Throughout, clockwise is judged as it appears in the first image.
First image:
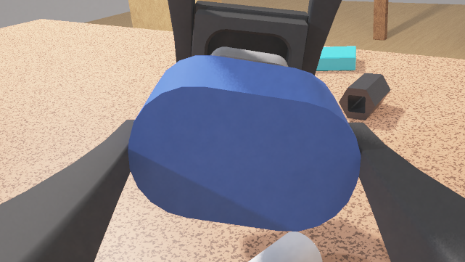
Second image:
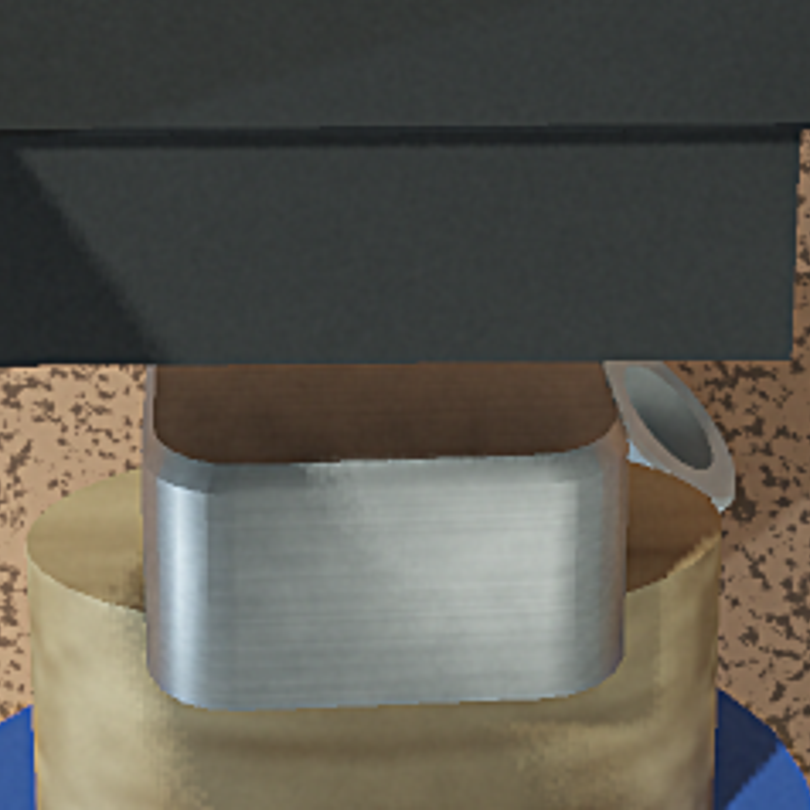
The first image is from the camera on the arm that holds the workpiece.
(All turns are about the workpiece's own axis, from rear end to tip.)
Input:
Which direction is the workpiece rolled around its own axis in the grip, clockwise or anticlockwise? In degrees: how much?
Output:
8.3° clockwise
